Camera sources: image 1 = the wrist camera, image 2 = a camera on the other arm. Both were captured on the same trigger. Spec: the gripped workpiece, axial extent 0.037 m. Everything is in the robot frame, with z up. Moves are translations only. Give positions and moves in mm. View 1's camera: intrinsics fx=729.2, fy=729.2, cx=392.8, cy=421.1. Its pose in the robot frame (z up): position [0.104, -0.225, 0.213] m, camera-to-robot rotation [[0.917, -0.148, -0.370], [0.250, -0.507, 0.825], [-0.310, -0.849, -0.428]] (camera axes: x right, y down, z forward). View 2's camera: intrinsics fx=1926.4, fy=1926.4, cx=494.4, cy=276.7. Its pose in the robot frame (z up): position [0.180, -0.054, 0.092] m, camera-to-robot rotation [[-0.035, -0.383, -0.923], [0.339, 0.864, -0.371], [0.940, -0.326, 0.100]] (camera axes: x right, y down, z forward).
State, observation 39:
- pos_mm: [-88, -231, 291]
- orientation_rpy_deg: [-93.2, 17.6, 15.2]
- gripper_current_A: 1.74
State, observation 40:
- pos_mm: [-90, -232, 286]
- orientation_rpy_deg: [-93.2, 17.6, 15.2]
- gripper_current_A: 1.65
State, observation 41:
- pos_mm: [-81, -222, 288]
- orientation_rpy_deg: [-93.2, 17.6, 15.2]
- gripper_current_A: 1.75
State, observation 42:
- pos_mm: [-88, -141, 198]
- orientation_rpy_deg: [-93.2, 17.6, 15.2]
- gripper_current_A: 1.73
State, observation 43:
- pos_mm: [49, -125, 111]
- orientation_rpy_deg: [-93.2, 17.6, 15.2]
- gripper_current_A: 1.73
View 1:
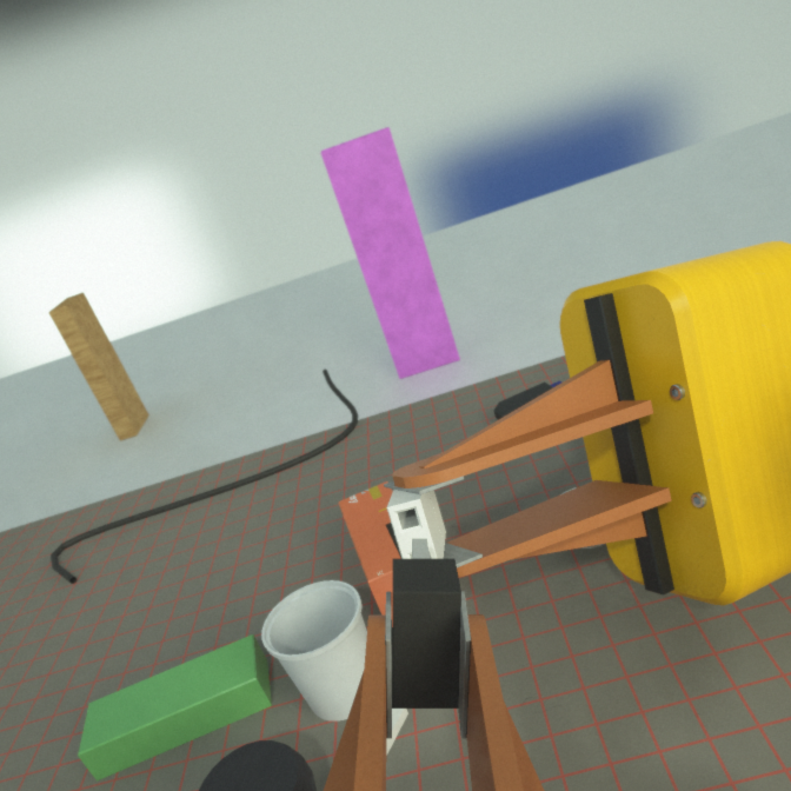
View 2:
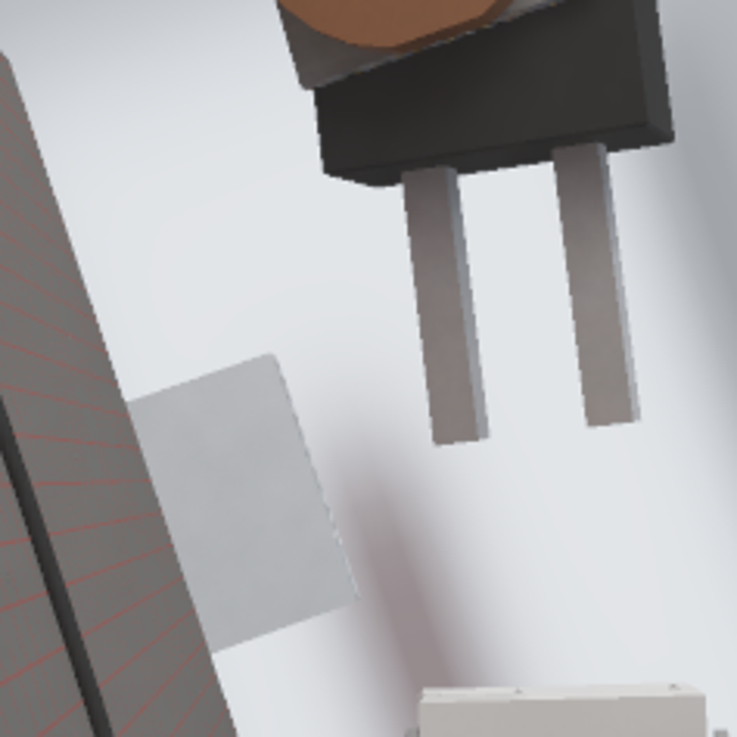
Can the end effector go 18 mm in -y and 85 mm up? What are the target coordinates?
[49, -143, 196]
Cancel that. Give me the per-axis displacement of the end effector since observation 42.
[137, 16, -87]
